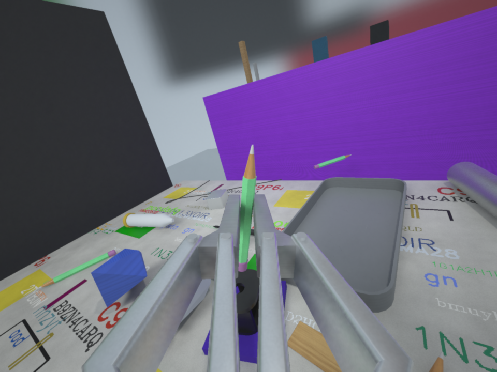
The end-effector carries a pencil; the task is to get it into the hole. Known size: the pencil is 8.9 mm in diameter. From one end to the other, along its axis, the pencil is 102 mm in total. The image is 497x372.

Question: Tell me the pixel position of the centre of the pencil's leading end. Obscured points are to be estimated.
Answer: (241,268)
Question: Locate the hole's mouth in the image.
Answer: (238,288)
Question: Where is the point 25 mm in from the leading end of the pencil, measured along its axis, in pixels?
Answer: (243,244)
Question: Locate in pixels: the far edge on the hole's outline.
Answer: (236,283)
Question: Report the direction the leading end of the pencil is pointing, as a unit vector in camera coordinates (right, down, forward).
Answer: [-0.08, 0.88, 0.47]
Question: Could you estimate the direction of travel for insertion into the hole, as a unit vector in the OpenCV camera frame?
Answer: [0.23, 0.90, 0.36]
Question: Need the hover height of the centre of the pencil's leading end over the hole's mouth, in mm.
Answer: 21
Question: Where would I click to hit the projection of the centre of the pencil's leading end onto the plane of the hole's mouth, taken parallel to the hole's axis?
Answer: (247,287)
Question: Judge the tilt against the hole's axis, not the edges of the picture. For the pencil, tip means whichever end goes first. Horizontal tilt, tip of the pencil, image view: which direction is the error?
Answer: Left
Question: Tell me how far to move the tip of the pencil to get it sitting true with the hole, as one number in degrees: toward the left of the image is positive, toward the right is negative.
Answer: -15°
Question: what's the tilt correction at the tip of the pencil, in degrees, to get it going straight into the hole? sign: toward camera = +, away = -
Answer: +11°
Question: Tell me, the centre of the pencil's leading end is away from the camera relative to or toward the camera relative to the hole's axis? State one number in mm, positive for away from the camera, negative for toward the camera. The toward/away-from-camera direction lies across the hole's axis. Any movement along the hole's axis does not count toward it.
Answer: -3
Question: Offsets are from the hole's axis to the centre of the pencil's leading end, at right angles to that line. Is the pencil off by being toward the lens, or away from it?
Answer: Toward the lens, 3 mm.
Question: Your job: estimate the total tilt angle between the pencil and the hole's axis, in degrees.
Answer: 19
